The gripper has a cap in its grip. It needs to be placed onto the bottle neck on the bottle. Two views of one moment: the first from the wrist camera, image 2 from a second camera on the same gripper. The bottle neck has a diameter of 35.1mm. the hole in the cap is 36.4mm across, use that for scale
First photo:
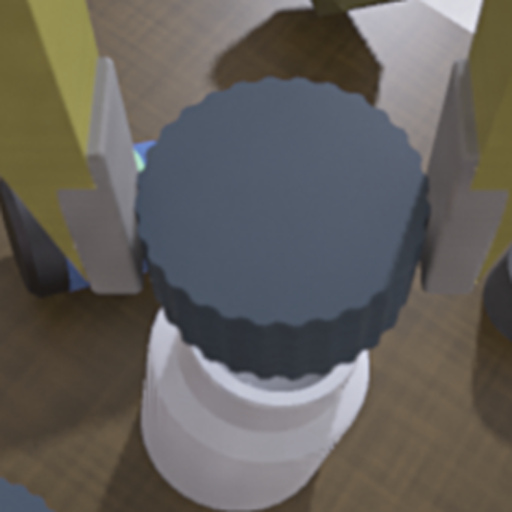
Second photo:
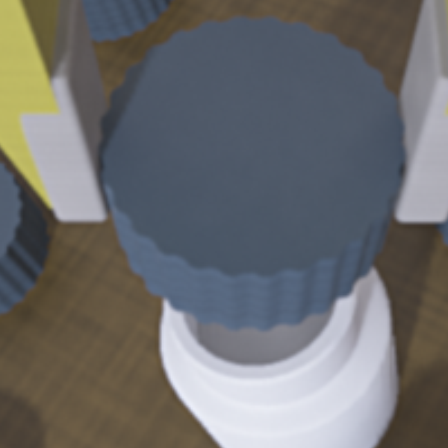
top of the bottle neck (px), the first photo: (275, 321)
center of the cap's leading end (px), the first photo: (282, 261)
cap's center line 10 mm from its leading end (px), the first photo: (282, 225)
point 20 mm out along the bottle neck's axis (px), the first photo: (297, 268)
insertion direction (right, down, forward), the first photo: [-0.18, 0.39, 0.90]
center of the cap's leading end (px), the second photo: (251, 205)
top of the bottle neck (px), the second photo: (258, 291)
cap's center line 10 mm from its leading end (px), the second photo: (252, 170)
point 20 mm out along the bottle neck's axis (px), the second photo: (235, 239)
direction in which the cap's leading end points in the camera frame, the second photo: [0.00, 0.39, 0.92]
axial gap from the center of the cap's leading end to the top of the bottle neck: 0.026 m
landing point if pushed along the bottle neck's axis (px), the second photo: (278, 277)
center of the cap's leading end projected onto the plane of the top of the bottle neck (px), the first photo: (256, 332)
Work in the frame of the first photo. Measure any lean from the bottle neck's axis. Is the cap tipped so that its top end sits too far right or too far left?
left
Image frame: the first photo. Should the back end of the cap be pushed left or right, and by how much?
Right, 10°
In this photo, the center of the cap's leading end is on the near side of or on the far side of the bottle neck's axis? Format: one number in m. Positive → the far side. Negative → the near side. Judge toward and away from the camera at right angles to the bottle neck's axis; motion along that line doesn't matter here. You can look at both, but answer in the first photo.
-0.003
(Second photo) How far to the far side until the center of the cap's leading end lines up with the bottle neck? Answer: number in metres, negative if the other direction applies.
-0.001
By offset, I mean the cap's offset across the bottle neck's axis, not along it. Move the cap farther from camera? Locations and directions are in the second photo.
No
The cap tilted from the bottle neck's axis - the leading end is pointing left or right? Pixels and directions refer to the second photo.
left
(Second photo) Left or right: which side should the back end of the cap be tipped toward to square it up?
Left
